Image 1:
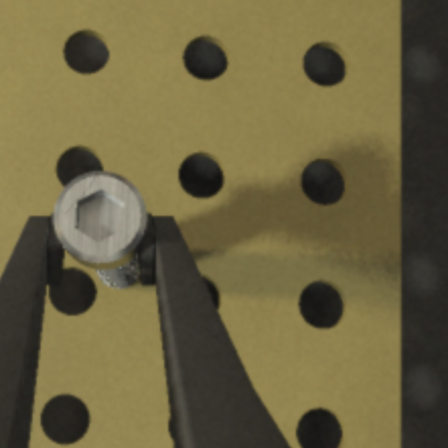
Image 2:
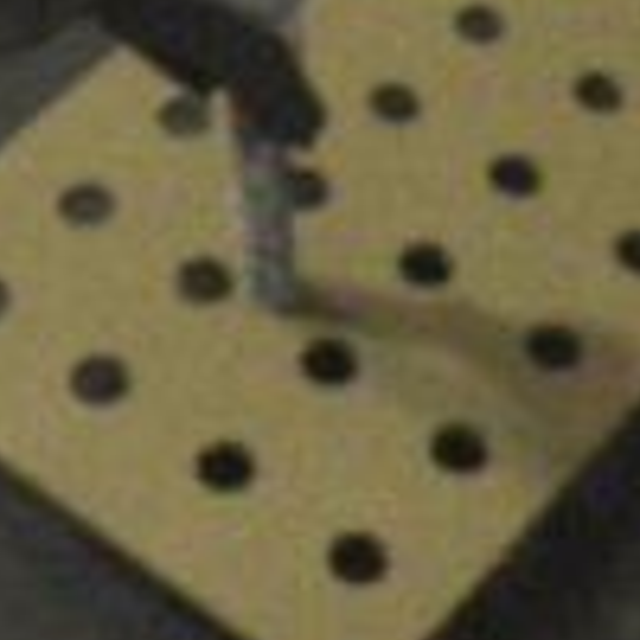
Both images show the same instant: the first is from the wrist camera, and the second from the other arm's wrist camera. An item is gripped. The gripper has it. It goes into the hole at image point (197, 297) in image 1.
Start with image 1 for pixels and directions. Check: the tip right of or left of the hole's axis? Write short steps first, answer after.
Tip at (119, 267), hole at (197, 297)
Gap along the axis ≈ 0.4 mm
Pushed straight in, it lands at (119, 267)
Its miss has a component of 78.3 px left
Scale that way ≈ 5.58 px/mm
Offset = 78.3 / 5.58 = 14.0 mm
Answer: left
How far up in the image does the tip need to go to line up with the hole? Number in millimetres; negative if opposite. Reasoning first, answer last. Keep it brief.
Tip at (119, 267), hole at (197, 297)
Gap along the axis ≈ 0.4 mm
Pushed straight in, it lands at (119, 267)
Its miss has a component of 30.1 px up in the image
Scale that way ≈ 5.58 px/mm
Offset = 30.1 / 5.58 = 5.4 mm
Answer: -5.4
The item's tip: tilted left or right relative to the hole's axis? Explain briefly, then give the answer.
Tip at (119, 267)
50 mm back along its center line: (100, 218)
If it were straight, that would be at (125, 218)
The difference has a component of 24.4 px left
At about 7.47 px/mm, that's 24.4 / 7.47 = 3.3 mm
Its rear end leans asin(3.3 / 50) = 4° that way, so its tip points right
Answer: right
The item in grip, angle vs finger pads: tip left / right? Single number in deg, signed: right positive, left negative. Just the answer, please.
4
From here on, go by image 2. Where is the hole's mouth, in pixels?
(329, 362)
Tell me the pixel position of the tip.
(270, 287)
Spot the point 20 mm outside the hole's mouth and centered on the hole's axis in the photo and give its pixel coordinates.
(334, 271)
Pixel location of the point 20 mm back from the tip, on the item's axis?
(263, 191)
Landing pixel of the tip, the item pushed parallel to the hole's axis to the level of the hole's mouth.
(270, 289)
